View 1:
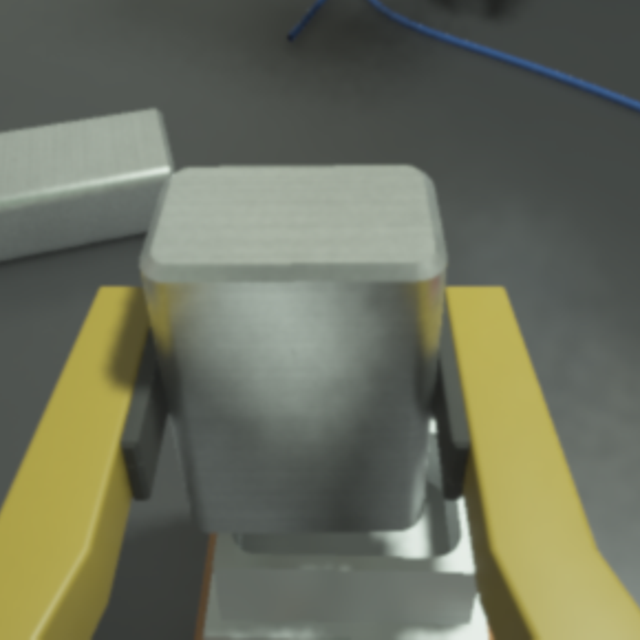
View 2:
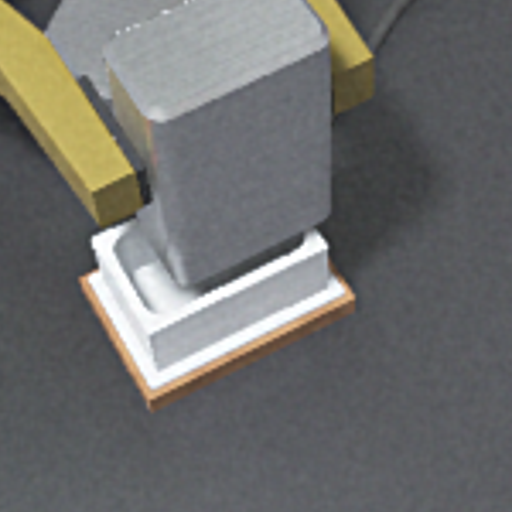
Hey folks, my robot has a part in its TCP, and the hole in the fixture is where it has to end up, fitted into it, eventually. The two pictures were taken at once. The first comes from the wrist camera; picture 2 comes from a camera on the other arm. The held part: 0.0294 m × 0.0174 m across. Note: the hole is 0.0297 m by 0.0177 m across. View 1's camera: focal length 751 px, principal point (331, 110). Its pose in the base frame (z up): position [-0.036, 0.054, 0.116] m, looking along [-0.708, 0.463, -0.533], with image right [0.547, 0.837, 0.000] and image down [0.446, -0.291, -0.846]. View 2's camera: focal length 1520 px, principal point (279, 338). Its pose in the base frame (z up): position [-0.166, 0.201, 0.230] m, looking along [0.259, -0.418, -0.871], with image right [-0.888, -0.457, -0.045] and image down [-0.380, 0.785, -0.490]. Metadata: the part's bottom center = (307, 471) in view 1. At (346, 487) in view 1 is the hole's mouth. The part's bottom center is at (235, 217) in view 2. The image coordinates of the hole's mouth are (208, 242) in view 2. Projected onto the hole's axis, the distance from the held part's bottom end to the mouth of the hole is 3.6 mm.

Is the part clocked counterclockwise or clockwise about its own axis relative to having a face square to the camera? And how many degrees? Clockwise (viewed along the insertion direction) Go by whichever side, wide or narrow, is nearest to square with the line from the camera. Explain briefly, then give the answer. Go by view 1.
Across its bottom, its midline runs from (206, 472) to (409, 470)
Square to the camera, that would run from (205, 479) to (408, 464)
So it's rolled about 4° clockwise
Answer: clockwise, 4 degrees
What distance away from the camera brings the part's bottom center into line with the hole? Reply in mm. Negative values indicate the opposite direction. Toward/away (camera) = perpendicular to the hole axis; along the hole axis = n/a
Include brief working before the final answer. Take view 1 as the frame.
View 1: bottom at (307, 471), hole at (346, 487)
View 2: bottom at (235, 217), hole at (208, 242)
Let g be the gap along the axis, d the offset away from view 1's camera, and s the offset to the right in view 1
s ≈ -5.2 mm
In view 1 it looks 1.8 mm out along the axis: 0.52 g + 0.86 d + 0.04 s = 1.8
In view 2 it looks 3.4 mm out along the axis: 0.55 g - 0.78 d - 0.3 s = 3.4
Solving: g = 3.6 mm, d = 0.2 mm
Answer: -0.2
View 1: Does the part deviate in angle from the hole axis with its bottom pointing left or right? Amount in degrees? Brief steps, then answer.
Bottom at (307, 471)
30 mm back along its center line: (300, 312)
If it were straight, that would be at (303, 312)
The difference has a component of 3.2 px left
At about 8.97 px/mm, that's 3.2 / 8.97 = 0.4 mm
Its rear end leans asin(0.4 / 30) = 1° that way, so its bottom points right
Answer: right, 1 degree
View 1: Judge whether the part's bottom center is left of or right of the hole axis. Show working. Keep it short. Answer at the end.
Bottom at (307, 471), hole at (346, 487)
Gap along the axis ≈ 3.6 mm
Pushed straight in, it lands at (308, 487)
Its miss has a component of 38.3 px left
Scale that way ≈ 7.39 px/mm
Offset = 38.3 / 7.39 = 5.2 mm
Answer: left
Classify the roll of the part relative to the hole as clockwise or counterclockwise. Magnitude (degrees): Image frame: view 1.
counterclockwise, 1 degree
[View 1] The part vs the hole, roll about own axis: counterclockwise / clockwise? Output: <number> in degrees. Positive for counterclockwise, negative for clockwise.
1
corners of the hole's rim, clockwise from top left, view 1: (244, 427), (449, 430), (465, 557), (228, 553)
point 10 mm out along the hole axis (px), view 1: (347, 442)
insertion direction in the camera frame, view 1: [0.00, 0.85, 0.53]
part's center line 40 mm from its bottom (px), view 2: (218, 58)
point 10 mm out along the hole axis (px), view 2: (203, 208)
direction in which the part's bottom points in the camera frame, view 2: [0.03, 0.50, 0.87]
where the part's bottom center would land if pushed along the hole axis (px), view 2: (236, 229)
